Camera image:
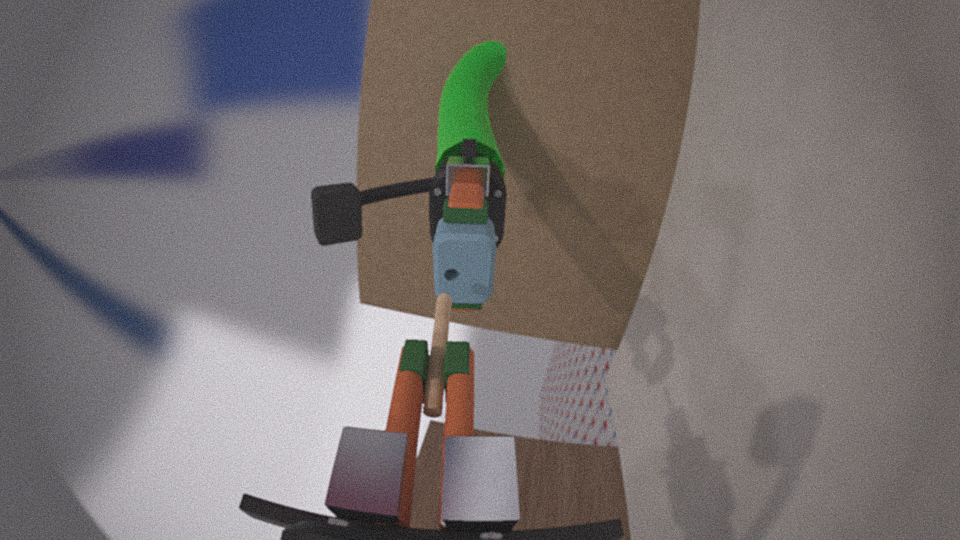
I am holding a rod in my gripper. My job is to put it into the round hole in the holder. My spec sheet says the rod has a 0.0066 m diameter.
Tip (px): [444, 298]
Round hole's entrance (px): [451, 275]
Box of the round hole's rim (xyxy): [444, 268, 459, 281]
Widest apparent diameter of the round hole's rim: 15 px
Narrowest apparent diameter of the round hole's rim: 13 px
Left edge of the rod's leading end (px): [437, 298]
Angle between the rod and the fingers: 0 degrees
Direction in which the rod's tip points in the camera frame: [-0.01, -0.57, 0.82]
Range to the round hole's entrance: 17.4 cm
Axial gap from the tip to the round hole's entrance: 19.2 mm
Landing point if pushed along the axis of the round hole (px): [447, 274]
